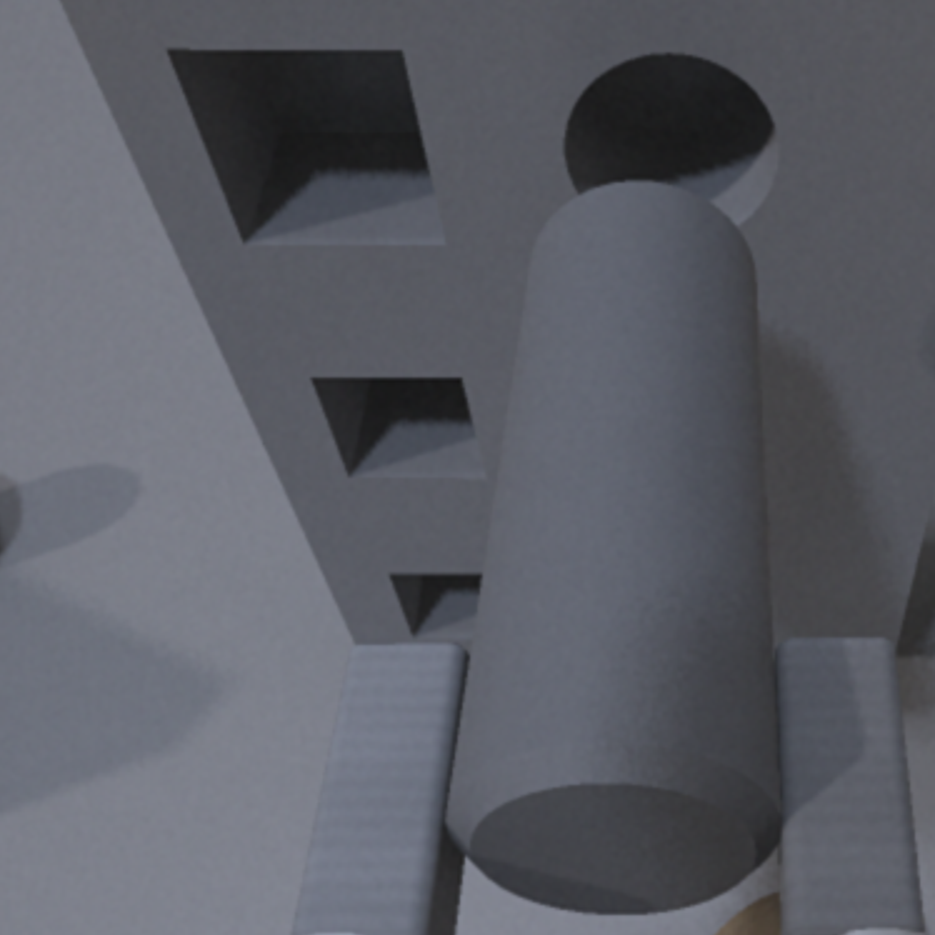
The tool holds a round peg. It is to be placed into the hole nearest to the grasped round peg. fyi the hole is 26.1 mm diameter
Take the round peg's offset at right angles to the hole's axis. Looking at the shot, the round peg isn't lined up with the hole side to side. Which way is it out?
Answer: Left

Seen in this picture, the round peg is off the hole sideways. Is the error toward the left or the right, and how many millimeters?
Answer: Toward the left, 3 mm

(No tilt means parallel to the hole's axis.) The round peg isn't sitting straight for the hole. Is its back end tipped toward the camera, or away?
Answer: Toward
